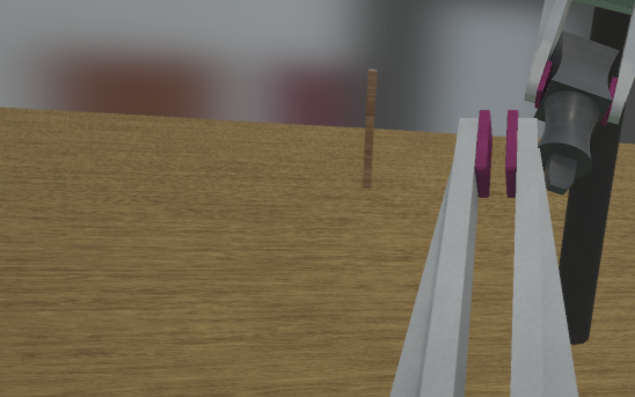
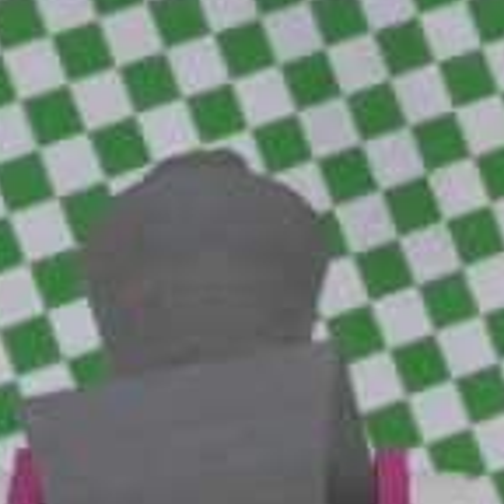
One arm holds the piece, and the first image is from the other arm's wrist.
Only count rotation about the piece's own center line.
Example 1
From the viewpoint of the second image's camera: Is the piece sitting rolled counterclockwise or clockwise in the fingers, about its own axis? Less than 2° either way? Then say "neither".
Counterclockwise
